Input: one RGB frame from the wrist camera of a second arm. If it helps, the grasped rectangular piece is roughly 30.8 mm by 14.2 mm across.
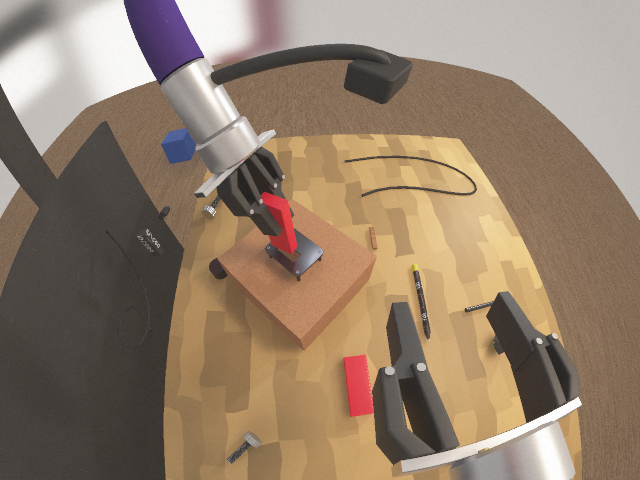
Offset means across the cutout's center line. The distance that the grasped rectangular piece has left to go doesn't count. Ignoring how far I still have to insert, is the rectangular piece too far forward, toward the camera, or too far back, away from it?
It's too far back.

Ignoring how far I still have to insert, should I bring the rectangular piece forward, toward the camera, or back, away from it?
I should bring it forward.

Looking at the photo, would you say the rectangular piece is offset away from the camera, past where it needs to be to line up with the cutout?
Yes

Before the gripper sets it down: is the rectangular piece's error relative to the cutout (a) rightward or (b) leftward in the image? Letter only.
b

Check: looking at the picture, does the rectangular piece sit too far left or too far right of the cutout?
Too far left

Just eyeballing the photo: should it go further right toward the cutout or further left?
It should go further right.

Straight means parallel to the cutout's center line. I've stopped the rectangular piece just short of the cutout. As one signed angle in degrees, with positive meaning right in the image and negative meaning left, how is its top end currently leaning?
-2°

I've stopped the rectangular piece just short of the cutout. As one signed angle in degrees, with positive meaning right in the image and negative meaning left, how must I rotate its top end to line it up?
2°

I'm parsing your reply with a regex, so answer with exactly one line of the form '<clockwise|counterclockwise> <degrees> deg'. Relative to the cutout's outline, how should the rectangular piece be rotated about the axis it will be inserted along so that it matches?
clockwise 13 deg

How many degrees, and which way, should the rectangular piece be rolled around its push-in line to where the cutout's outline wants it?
13° clockwise.

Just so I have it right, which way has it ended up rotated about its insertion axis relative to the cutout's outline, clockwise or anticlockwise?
Anticlockwise
